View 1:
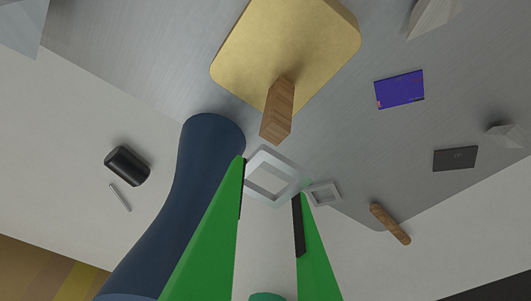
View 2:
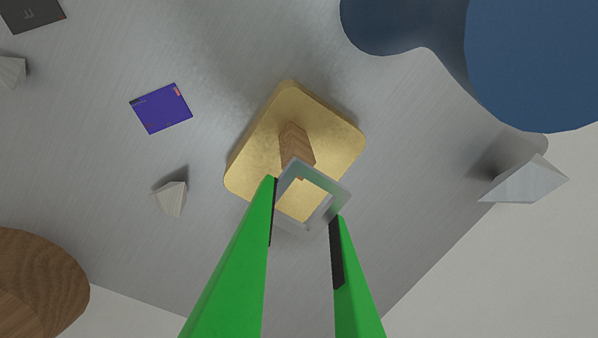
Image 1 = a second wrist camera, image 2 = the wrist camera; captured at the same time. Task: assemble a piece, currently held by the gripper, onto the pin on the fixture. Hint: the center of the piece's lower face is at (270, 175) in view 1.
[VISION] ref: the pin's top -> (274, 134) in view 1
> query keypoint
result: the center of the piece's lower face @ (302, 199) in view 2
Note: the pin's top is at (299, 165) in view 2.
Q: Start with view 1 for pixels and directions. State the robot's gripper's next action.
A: It's lined up and straight, so guide it straight on.
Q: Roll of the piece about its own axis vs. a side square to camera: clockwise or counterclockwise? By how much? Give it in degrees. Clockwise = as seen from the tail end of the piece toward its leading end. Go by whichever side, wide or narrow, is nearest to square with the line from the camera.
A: 30° clockwise
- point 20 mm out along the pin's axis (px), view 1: (270, 159)
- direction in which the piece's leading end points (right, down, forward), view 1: [0.11, -0.68, 0.73]
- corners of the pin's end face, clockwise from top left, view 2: (296, 149), (316, 162), (302, 181), (281, 169)
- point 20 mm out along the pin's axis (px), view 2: (303, 184)
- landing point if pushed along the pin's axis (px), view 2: (296, 167)
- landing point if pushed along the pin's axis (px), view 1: (276, 133)
